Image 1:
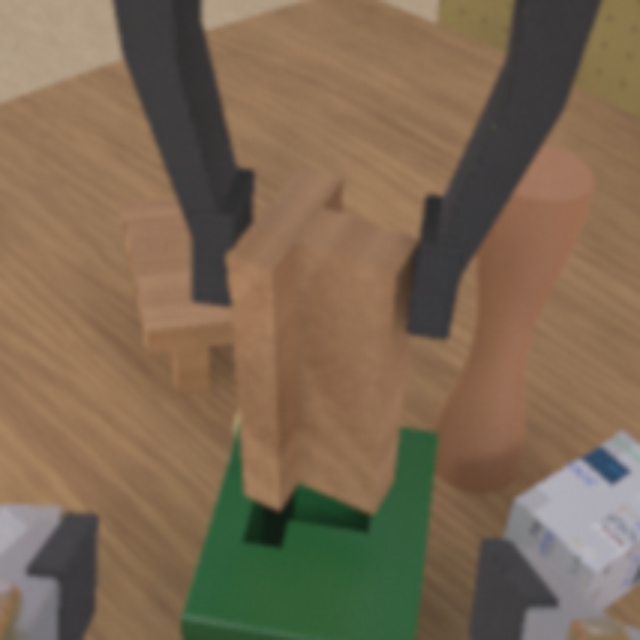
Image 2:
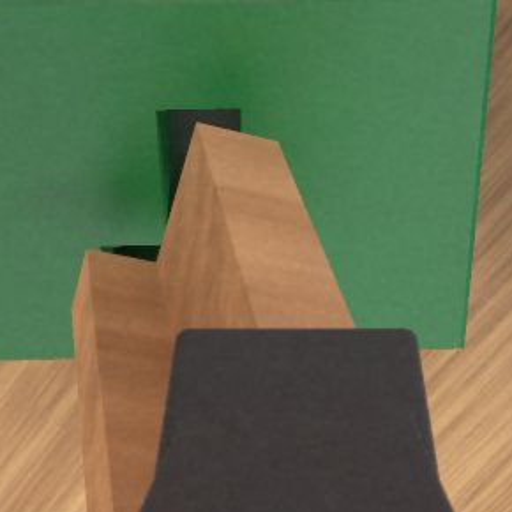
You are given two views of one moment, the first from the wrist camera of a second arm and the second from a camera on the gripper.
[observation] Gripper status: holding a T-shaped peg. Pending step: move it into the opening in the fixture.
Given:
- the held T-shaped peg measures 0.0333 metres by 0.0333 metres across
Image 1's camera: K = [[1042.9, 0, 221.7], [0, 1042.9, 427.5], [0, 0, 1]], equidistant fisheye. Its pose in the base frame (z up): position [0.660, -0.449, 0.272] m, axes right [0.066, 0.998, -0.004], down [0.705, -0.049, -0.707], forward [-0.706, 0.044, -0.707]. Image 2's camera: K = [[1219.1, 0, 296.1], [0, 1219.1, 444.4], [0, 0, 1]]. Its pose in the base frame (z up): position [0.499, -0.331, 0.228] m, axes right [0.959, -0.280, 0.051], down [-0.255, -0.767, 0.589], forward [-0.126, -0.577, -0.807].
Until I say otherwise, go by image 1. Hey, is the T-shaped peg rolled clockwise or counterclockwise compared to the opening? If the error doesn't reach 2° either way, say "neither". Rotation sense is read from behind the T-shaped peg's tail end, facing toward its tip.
Clockwise
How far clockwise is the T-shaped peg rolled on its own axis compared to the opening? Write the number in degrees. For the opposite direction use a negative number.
18
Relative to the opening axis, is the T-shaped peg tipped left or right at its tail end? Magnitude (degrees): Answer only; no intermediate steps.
2° left
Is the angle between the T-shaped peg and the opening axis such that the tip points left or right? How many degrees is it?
2° right
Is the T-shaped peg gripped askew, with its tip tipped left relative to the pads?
No
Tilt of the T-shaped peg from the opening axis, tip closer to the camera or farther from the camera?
Farther
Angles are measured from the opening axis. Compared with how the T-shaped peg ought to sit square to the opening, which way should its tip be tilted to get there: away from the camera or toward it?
Toward it
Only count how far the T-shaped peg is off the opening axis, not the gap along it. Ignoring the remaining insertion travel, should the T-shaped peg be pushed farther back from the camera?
Yes.
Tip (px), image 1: (328, 473)
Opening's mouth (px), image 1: (312, 506)
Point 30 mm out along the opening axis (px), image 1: (319, 432)
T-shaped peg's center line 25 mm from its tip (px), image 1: (330, 417)
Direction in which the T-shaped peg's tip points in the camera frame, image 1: [0.06, 0.61, 0.79]
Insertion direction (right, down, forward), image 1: [0.00, 0.71, 0.71]
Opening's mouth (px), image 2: (203, 212)
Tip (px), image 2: (205, 235)
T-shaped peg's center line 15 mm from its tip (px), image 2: (219, 285)
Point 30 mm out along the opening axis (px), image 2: (200, 304)
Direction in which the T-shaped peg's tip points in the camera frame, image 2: [-0.18, -0.60, 0.78]
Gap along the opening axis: 15 mm
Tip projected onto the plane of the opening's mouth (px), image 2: (206, 191)
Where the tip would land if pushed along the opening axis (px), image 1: (324, 510)
